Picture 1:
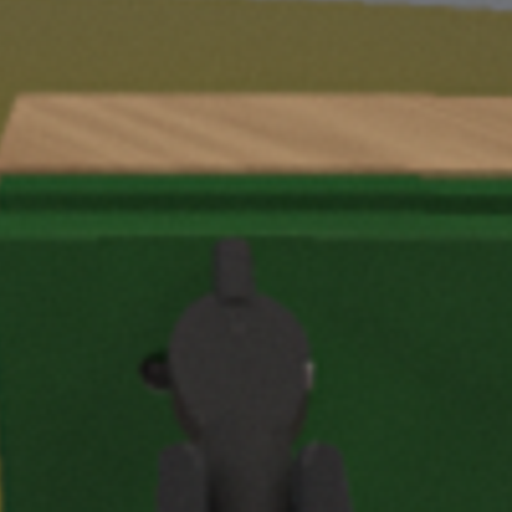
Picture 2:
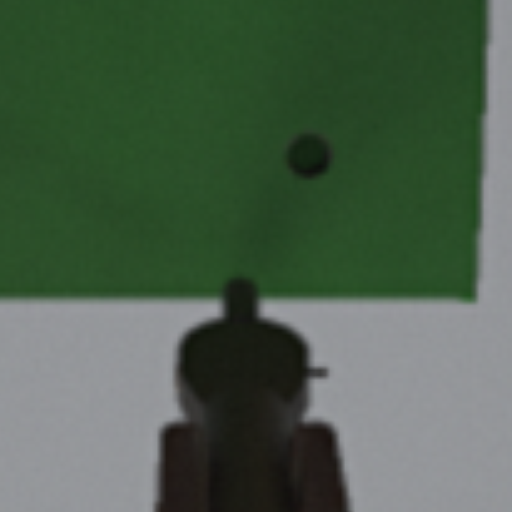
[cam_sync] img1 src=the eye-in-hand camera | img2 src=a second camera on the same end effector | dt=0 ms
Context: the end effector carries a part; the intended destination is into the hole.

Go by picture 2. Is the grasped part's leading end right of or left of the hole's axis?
left
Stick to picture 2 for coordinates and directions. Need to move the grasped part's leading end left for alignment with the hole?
no
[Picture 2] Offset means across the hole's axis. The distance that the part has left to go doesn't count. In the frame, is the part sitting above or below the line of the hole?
Below
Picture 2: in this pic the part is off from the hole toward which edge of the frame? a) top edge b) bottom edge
b
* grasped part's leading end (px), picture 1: (231, 255)
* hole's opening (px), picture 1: (162, 371)
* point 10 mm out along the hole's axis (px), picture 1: (159, 420)
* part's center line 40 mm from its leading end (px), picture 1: (246, 473)
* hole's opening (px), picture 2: (309, 155)
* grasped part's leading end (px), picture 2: (239, 294)
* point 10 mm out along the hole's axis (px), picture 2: (316, 173)
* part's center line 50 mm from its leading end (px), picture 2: (249, 499)
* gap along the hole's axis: 0.0023 m
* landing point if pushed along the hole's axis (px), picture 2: (239, 289)
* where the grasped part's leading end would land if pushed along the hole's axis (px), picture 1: (231, 245)
